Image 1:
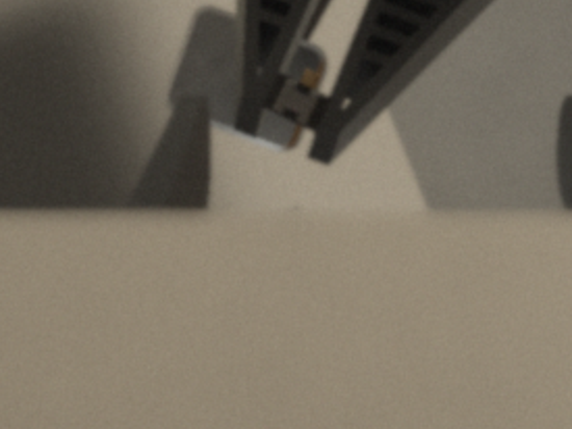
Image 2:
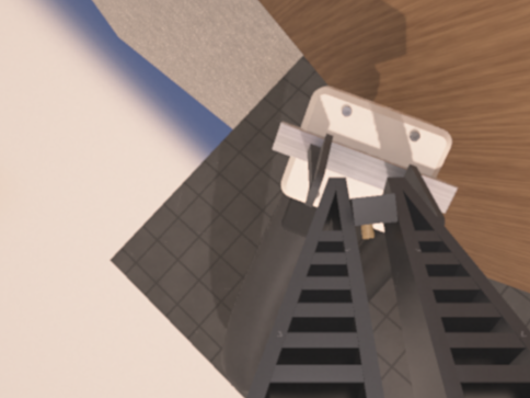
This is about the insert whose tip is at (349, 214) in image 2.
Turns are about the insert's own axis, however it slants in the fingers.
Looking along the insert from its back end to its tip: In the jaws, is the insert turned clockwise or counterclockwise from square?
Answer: Counterclockwise
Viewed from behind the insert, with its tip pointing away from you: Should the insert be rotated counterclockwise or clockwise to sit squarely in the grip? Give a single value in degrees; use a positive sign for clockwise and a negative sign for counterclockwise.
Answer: 6
